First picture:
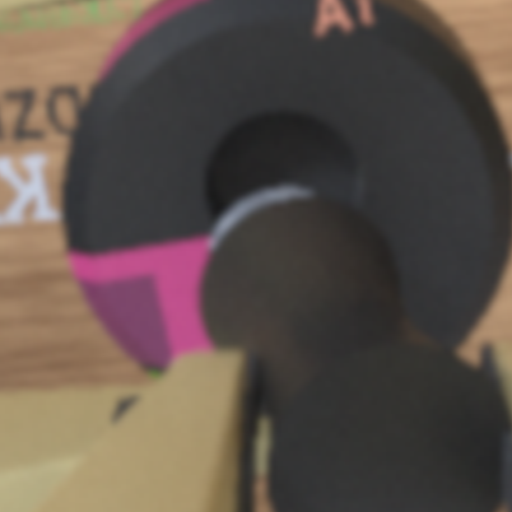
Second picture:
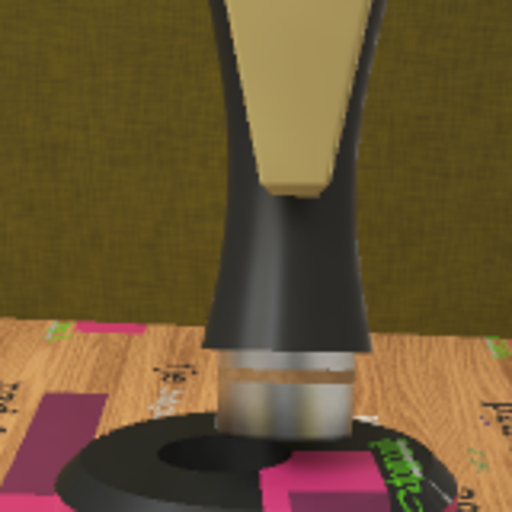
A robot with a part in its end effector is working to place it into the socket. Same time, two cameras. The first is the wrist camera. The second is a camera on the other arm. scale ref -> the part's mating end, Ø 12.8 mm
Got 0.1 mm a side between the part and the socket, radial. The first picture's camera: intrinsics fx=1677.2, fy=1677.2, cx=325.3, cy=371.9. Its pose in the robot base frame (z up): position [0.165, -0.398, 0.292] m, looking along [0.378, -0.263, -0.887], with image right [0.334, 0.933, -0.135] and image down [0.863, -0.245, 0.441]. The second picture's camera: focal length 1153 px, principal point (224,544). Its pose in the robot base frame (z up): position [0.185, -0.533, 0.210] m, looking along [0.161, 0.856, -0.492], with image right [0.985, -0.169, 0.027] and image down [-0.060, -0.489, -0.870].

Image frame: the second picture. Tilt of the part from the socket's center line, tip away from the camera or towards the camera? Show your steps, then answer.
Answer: If it were straight, the part would be seen about 75° from end-on
It's seen about 85° from end-on
Its back end leans 85 - 75 = 10° away from the camera, so its tip points towards the camera
So: Towards
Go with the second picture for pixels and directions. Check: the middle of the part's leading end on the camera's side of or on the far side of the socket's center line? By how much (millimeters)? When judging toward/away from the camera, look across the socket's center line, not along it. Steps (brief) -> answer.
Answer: The second picture: tip at (284,436), socket at (224,452)
The first picture: tip at (281,261), socket at (283,188)
Let g be the gap along the axis, d the offset away from the second picture's camera, and s the offset to the right in the second picture
s ≈ 5.7 mm
In the second picture it looks 1.5 mm out along the axis: 0.96 g + 0.28 d - 0.01 s = 1.5
In the first picture it looks 0.1 mm across the axis (right is positive): 0.98 d + 0.18 s = 0.1
Solving: g = 1.9 mm, d = -0.9 mm
So: Camera's side, 0.9 mm
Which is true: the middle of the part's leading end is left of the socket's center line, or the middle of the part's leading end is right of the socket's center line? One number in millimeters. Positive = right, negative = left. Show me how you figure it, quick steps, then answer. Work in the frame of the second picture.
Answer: Tip at (284,436), socket at (224,452)
Gap along the axis ≈ 1.9 mm
Pushed straight in, it lands at (283,456)
Its miss has a component of 59.2 px right
Scale that way ≈ 10.47 px/mm
Offset = 59.2 / 10.47 = 5.7 mm
So: 5.7
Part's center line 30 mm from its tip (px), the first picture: (361,406)
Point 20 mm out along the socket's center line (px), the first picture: (280,271)
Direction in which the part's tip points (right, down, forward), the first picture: [-0.20, -0.38, 0.90]
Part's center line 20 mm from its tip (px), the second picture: (290,217)
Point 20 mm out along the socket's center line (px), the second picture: (224,238)
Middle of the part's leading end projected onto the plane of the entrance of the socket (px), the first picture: (282,254)
